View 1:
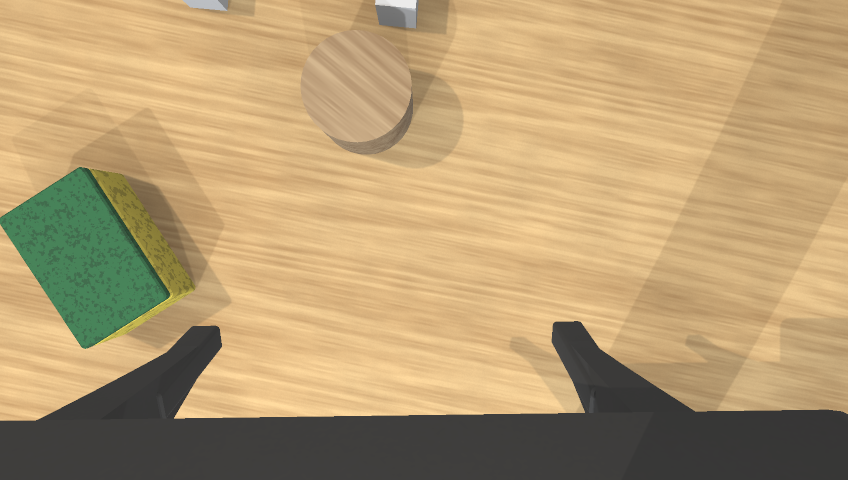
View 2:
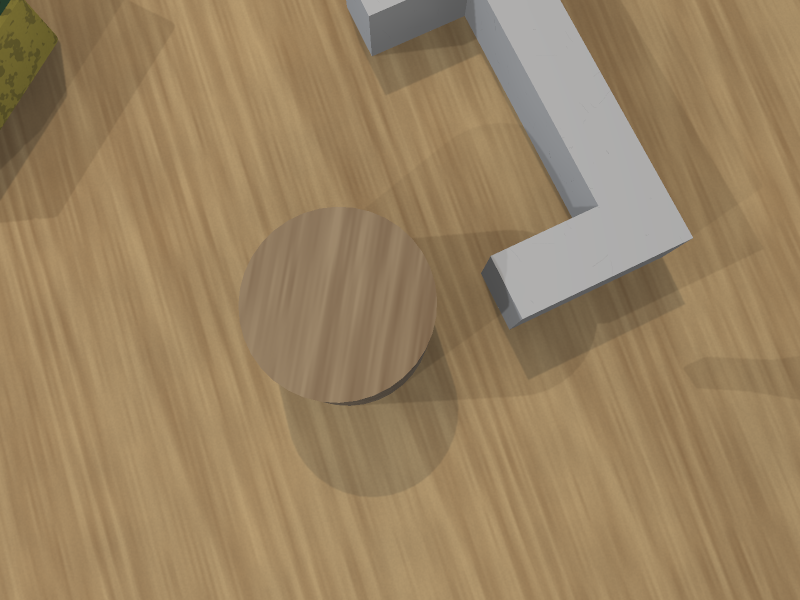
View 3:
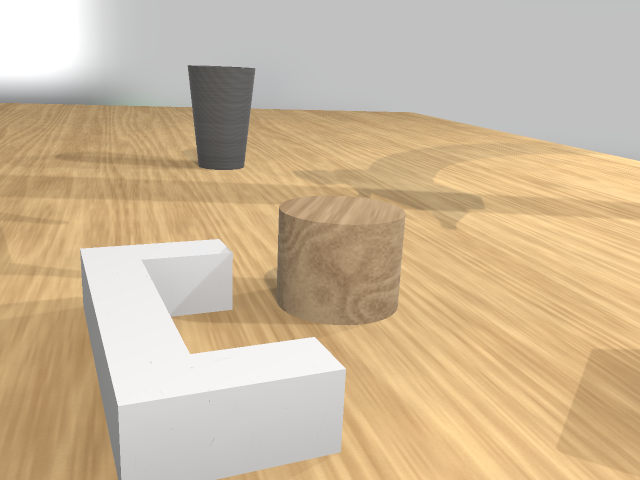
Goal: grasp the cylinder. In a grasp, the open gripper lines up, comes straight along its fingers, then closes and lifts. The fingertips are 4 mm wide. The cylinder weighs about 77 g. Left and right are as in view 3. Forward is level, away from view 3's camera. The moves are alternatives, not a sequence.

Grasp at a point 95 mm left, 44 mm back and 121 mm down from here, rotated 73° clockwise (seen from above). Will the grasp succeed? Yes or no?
No

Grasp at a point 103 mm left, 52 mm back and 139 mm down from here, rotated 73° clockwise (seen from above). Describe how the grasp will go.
It slips out as the fingers close.

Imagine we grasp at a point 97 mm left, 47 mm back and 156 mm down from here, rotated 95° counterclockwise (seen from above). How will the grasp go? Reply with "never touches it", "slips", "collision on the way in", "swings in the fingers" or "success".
collision on the way in

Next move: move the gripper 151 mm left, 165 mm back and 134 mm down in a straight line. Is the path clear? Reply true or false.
true

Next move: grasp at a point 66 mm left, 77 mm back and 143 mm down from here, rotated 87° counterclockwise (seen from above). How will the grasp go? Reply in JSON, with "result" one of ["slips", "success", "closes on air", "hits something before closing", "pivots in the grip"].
{"result": "success"}

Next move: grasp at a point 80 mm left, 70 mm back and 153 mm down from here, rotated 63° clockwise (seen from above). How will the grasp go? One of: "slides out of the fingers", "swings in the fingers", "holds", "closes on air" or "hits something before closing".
holds
